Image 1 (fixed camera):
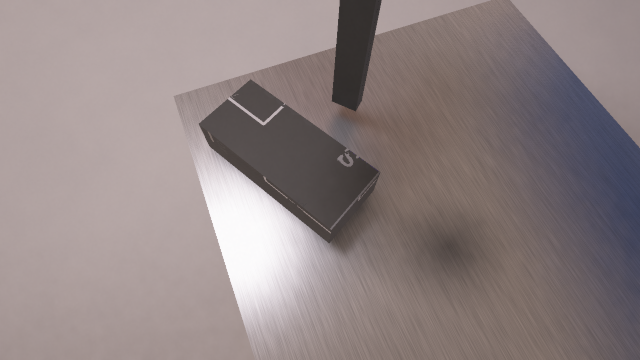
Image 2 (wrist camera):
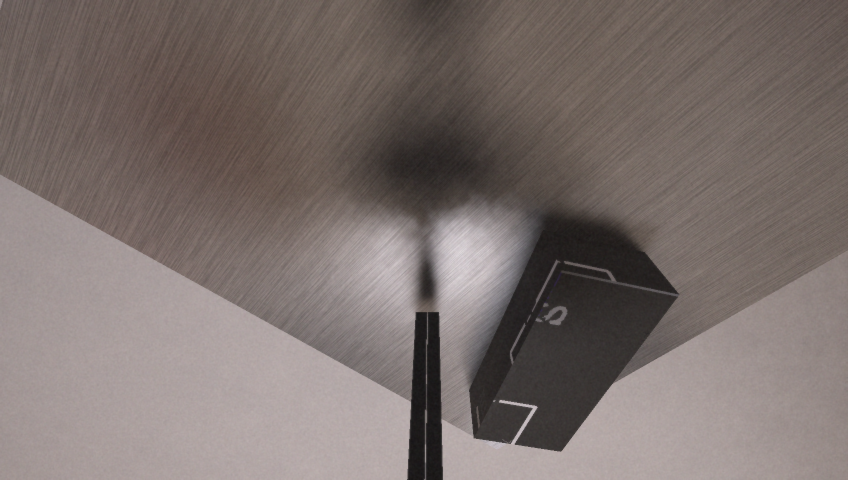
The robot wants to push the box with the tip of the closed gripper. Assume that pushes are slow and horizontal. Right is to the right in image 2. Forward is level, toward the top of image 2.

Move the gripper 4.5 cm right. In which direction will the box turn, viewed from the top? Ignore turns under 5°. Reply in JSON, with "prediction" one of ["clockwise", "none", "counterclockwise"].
{"prediction": "clockwise"}

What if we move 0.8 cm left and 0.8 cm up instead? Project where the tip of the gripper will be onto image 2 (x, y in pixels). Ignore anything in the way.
[403, 343]
